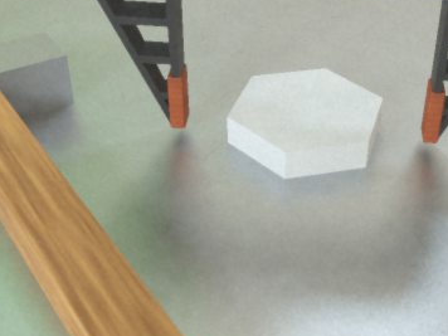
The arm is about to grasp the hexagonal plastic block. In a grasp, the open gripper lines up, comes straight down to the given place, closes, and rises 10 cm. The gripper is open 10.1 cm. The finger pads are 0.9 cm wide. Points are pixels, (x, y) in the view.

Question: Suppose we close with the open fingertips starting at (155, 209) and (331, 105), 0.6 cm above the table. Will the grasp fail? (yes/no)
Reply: yes
